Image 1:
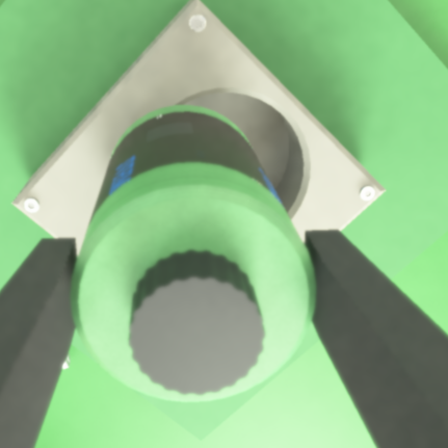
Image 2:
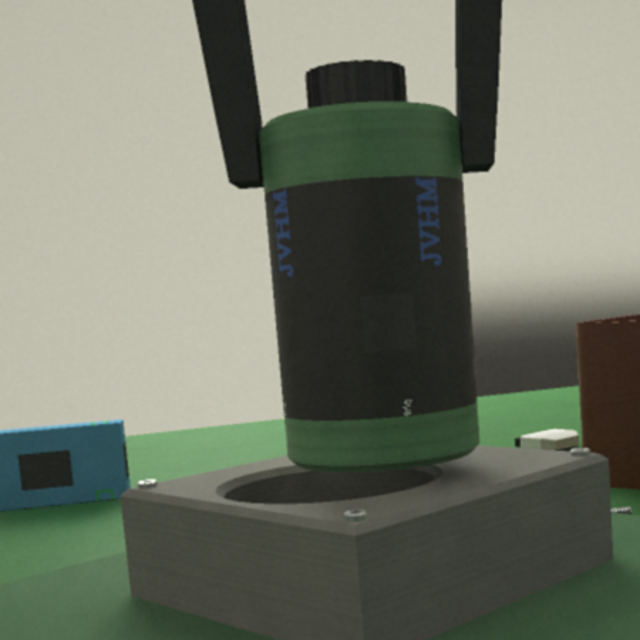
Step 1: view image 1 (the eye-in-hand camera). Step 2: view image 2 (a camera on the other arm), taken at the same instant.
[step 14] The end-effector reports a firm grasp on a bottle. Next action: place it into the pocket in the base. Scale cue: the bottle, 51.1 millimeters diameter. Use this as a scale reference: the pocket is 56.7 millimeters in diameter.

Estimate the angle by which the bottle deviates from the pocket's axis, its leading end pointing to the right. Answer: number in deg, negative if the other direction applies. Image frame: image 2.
0
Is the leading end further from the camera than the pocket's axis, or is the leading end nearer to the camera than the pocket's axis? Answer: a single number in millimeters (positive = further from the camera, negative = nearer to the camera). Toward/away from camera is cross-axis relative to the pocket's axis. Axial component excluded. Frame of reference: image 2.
-2
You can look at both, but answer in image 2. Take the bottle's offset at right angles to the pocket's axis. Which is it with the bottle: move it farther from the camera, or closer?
Move it farther from the camera, 2 mm.
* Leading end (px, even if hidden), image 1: (183,177)
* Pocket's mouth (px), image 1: (225,173)
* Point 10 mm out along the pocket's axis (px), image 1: (228,182)
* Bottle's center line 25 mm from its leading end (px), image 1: (185,202)
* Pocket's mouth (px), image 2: (329,479)
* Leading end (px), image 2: (384,455)
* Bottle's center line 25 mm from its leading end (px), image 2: (377,362)
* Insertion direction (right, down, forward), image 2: [0.07, 0.99, 0.12]
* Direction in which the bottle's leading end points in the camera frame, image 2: [0.07, 0.99, 0.12]
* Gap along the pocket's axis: 5 mm
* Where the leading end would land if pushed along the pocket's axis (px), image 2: (386,475)
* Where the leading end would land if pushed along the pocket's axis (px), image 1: (182,173)
